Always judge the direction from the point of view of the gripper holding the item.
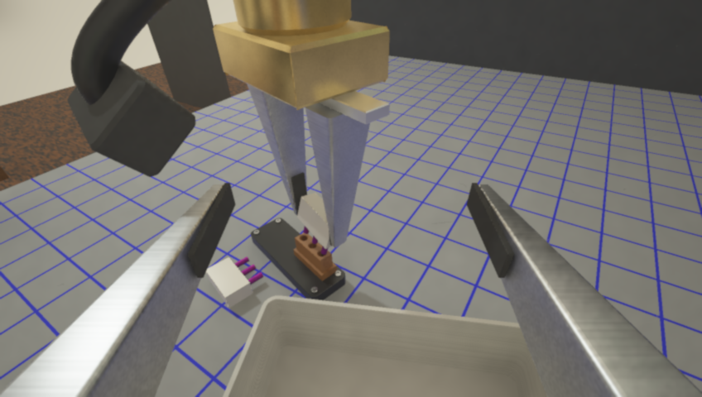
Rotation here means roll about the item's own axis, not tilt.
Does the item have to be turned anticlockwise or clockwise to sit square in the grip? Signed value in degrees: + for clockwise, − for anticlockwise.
1
